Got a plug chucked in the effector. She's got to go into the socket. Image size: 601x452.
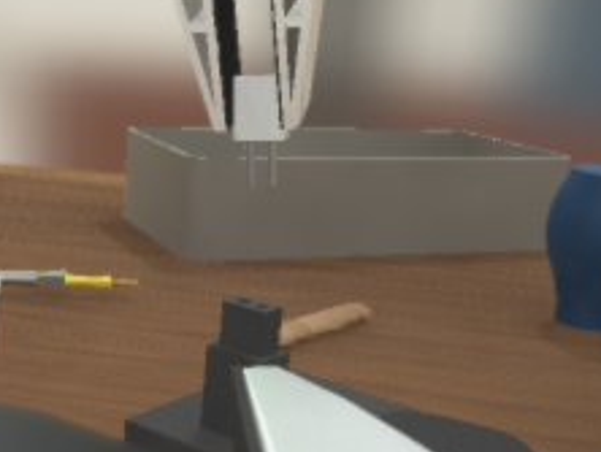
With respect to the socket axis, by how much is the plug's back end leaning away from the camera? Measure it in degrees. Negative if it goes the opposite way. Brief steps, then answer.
If it were straight, the plug would be seen about 80° from end-on
It's seen about 82° from end-on
Its back end leans 82 - 80 = 2° farther from the camera, so its lower end points closer to the camera
=> 2

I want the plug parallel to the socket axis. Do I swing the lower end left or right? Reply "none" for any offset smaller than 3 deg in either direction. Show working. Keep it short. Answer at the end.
Lower end at (260, 184)
20 mm back along its center line: (261, 95)
If it were straight, that would be at (269, 95)
The difference has a component of 8.2 px left
At about 4.47 px/mm, that's 8.2 / 4.47 = 1.8 mm
Its back end leans asin(1.8 / 20) = 5° that way, so its lower end points right
=> Left

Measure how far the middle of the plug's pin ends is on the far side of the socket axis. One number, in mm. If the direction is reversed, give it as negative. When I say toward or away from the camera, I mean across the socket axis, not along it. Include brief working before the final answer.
Lower end at (260, 184), socket at (252, 303)
Gap along the axis ≈ 26.3 mm
Pushed straight in, it lands at (250, 293)
Its miss has a component of 9.6 px farther from the camera
Scale that way ≈ 1.18 px/mm
Offset = 9.6 / 1.18 = 8.1 mm
=> 8.1
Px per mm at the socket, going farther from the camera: 1.2
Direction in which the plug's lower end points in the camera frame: [0.03, 0.96, 0.29]
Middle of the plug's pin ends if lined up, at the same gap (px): (263, 191)
